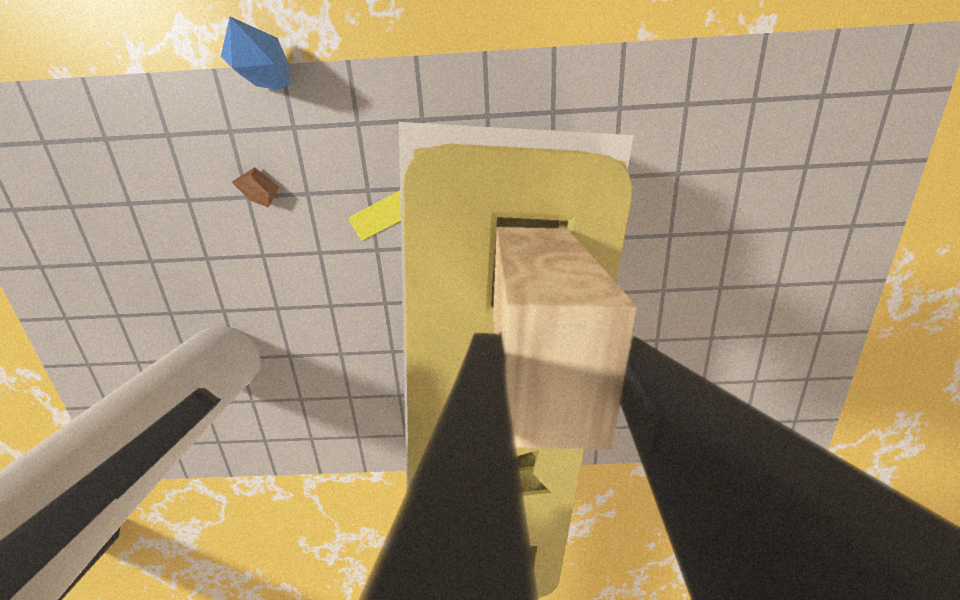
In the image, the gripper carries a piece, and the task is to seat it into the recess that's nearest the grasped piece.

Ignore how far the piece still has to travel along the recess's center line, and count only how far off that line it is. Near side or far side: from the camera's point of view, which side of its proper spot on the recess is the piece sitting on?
Far side
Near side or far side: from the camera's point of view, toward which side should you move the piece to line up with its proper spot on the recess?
Near side
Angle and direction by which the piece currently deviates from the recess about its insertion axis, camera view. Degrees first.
2° counterclockwise
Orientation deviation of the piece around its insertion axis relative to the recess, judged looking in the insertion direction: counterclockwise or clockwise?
counterclockwise
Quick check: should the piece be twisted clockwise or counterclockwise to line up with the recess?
clockwise
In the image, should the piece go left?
No
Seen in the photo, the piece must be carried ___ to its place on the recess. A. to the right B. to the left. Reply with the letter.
A
